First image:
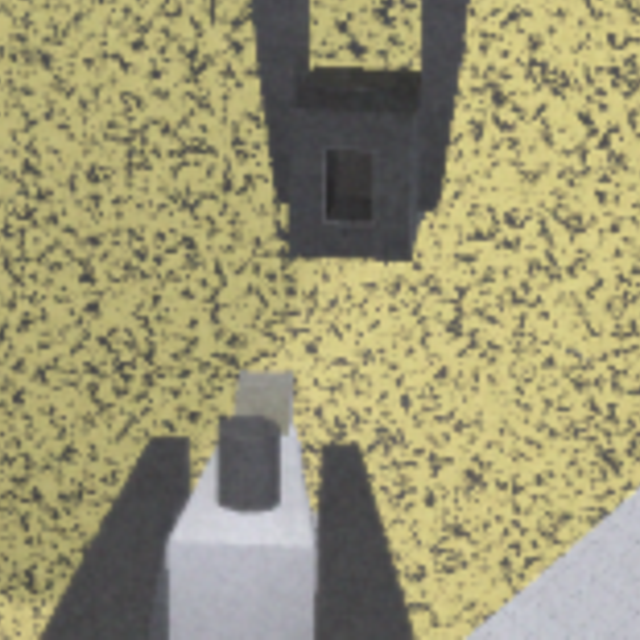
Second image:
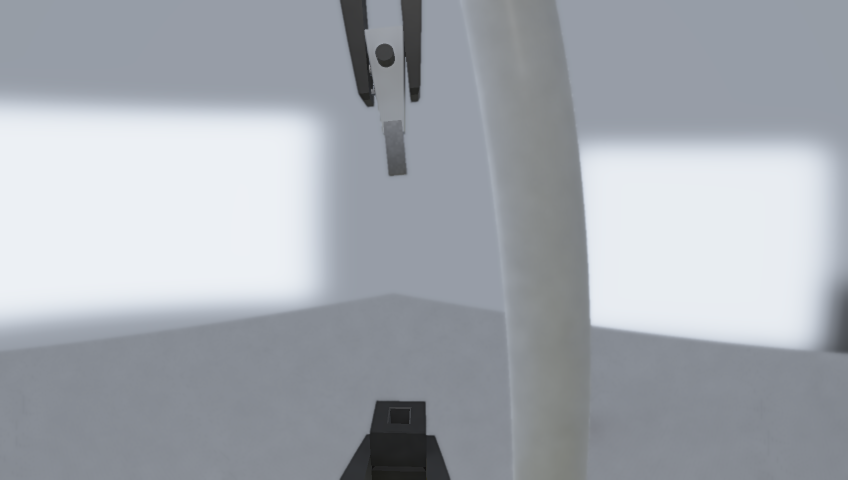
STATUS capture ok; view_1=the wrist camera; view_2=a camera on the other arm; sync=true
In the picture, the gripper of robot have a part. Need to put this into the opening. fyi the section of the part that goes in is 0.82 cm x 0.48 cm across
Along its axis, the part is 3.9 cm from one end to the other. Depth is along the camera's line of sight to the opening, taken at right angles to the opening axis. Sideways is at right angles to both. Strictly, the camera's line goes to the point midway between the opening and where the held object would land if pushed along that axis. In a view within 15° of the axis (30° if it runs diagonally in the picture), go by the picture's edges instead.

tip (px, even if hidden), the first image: (267, 411)
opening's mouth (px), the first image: (349, 187)
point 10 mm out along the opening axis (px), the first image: (340, 209)
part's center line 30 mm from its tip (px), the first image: (249, 568)
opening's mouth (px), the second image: (399, 415)
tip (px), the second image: (398, 175)
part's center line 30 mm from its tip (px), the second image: (388, 66)
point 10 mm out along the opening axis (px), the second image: (399, 385)
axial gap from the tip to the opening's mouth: 69.2 mm
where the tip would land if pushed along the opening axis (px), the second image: (399, 412)
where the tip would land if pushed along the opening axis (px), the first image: (349, 199)
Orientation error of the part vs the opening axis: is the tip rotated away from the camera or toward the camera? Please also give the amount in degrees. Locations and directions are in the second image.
toward, 1°
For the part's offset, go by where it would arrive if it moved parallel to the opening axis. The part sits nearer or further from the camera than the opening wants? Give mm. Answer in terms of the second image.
Further, 1.5 mm.
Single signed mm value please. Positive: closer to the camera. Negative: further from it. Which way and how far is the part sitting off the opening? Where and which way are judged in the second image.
-1.5
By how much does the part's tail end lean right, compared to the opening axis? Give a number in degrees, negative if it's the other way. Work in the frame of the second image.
-6
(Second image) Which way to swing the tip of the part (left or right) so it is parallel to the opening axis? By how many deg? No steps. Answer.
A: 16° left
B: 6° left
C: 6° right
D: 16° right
B
